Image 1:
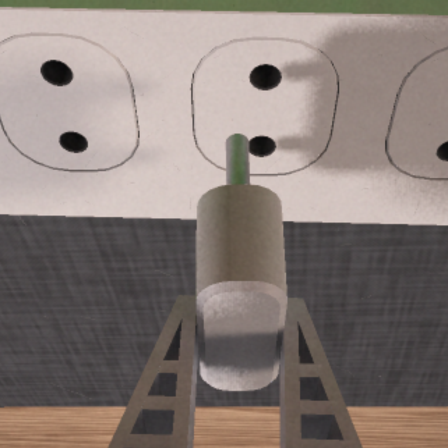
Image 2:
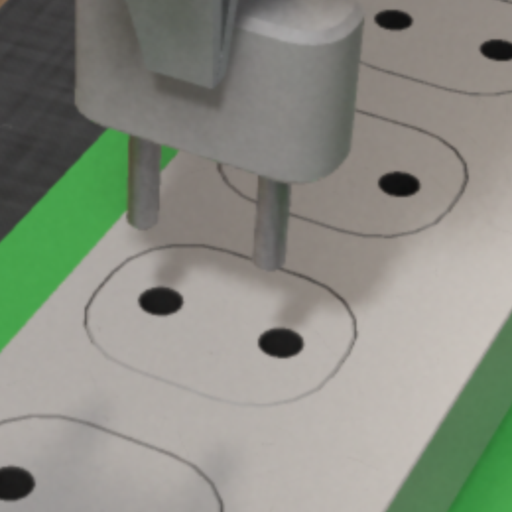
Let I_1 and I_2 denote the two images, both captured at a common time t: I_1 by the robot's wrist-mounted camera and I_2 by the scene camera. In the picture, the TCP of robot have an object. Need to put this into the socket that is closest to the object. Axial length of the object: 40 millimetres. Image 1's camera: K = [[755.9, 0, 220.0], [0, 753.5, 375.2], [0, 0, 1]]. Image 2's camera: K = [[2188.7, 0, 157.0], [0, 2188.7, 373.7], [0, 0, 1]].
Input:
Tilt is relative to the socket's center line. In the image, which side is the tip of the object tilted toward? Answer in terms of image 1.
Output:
Left

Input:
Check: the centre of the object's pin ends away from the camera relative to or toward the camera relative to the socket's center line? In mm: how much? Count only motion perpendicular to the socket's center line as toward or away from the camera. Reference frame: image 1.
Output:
0 mm
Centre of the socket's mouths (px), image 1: (263, 113)
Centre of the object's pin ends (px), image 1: (236, 175)
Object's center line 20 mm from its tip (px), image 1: (238, 255)
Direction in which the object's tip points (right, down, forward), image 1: [-0.01, -0.88, 0.47]
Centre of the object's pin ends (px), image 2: (204, 242)
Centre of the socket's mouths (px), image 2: (220, 321)
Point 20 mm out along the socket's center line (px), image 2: (225, 209)
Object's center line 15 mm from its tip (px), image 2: (209, 149)
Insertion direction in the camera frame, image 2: [-0.01, 0.75, 0.66]
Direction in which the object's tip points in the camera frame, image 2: [-0.03, 0.77, 0.63]
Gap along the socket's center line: 18 mm
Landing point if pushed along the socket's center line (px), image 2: (201, 342)
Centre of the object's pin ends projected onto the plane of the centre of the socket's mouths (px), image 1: (238, 111)

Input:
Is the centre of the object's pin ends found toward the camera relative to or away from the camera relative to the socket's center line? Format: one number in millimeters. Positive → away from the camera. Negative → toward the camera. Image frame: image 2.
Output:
-5
